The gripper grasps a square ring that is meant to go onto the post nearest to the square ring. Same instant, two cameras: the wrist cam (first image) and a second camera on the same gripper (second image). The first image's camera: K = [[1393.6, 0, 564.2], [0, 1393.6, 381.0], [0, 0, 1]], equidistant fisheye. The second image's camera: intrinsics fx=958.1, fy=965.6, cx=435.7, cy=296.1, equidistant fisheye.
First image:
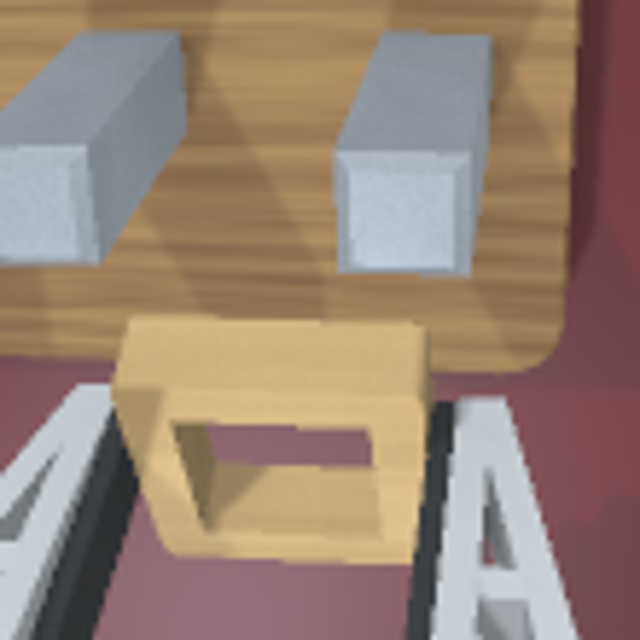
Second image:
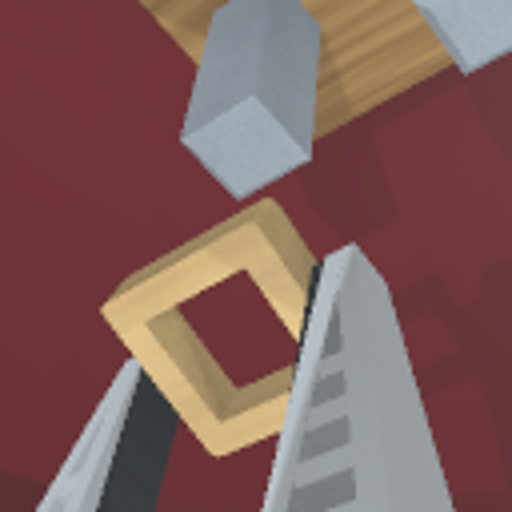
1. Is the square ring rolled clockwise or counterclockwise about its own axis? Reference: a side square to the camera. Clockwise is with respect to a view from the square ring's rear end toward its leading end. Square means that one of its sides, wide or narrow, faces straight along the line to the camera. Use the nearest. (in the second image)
Clockwise
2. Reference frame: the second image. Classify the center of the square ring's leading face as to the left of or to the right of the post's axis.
Right
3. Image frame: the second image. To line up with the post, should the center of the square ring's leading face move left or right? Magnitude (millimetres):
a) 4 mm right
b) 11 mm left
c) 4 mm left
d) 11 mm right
c
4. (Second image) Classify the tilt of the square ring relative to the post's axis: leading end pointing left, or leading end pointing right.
Right
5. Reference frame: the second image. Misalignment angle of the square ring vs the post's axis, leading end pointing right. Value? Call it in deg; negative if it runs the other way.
14
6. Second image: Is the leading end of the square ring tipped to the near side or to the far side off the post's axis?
Far side
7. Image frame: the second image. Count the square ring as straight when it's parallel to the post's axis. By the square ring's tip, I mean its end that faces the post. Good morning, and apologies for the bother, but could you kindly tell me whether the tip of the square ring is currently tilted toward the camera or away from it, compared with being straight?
Away
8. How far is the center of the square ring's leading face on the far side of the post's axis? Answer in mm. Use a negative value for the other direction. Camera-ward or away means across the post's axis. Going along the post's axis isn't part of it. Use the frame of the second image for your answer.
-5
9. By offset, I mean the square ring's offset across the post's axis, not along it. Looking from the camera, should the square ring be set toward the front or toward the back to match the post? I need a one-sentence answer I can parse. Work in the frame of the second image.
It should be set toward the back.
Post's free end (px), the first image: (401, 221)
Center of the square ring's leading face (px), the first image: (292, 412)
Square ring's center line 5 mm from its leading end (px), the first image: (285, 454)
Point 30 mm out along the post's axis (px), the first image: (370, 345)
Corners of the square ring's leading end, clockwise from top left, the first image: (126, 313), (429, 322), (439, 497), (179, 487)
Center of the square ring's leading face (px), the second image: (249, 318)
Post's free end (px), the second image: (244, 156)
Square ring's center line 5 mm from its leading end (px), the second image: (238, 336)
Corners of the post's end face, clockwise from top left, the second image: (194, 149), (250, 114), (294, 164), (239, 195)
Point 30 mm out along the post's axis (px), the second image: (226, 276)
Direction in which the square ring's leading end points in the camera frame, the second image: [0.12, -0.47, 0.87]
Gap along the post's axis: 42 mm
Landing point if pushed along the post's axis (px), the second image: (270, 138)
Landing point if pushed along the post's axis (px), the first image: (351, 223)
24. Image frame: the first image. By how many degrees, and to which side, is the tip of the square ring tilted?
6° to the left
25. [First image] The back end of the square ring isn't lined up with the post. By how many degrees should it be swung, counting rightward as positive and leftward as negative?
-6°
